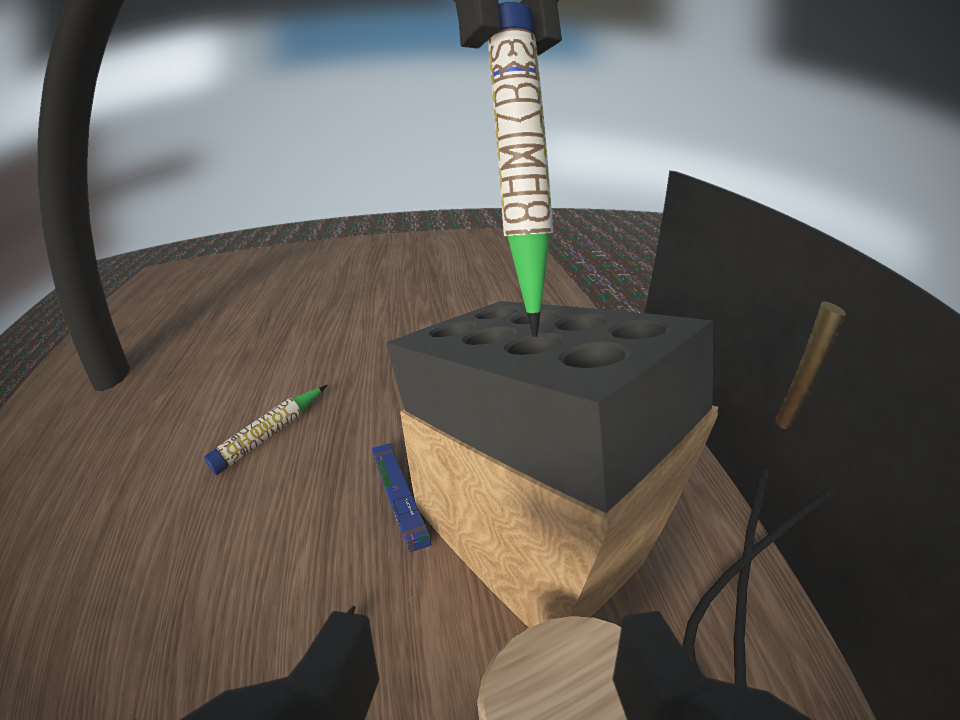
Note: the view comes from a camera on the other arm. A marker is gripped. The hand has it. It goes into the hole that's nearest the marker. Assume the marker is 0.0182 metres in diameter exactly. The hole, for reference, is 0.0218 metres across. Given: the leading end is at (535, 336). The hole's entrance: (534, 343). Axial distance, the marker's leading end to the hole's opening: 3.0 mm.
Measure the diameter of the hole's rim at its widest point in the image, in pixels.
56

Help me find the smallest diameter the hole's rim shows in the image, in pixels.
17

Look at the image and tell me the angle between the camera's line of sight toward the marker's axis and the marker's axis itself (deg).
76

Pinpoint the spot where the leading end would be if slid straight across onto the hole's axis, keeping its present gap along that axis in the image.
(533, 336)

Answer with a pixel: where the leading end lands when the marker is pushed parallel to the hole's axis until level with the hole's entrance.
(536, 343)

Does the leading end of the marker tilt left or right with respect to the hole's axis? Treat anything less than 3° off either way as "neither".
left

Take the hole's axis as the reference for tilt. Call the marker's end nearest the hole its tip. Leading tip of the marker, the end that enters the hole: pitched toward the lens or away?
Toward the lens

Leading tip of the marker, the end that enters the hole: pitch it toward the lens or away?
Away
